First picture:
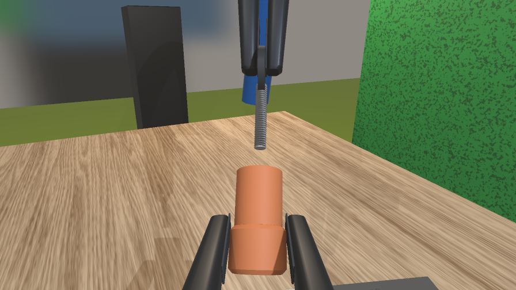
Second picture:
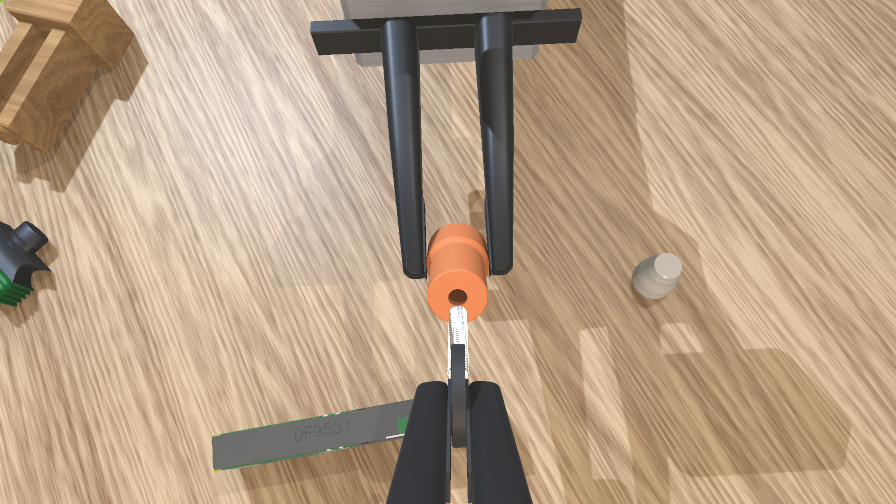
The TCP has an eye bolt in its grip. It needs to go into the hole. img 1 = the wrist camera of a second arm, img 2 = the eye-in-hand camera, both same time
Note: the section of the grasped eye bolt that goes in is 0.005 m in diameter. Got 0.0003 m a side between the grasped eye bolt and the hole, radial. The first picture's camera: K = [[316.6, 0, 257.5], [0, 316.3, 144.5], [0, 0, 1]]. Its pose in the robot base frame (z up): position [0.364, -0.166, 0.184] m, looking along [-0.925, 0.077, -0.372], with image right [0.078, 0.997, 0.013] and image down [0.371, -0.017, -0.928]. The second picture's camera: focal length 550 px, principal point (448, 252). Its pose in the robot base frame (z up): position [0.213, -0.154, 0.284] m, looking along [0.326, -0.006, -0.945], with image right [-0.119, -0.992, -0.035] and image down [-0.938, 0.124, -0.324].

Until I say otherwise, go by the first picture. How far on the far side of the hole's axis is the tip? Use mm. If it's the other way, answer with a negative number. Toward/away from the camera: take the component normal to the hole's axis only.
0
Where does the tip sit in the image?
(260, 148)
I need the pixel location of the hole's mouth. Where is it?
(259, 171)
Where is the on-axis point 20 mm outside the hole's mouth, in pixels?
(260, 124)
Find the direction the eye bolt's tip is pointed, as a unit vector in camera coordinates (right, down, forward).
[-0.02, 0.94, -0.34]
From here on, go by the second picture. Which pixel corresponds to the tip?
(457, 313)
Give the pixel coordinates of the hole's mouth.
(457, 297)
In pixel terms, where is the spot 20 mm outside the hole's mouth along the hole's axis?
(458, 333)
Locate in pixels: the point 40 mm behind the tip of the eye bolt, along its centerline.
(458, 406)
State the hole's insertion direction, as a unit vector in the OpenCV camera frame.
[0.01, -0.38, 0.92]
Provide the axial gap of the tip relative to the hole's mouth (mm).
9 mm
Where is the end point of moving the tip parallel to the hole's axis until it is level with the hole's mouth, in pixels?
(457, 297)
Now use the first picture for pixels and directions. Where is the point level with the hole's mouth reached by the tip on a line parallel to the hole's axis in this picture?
(259, 171)
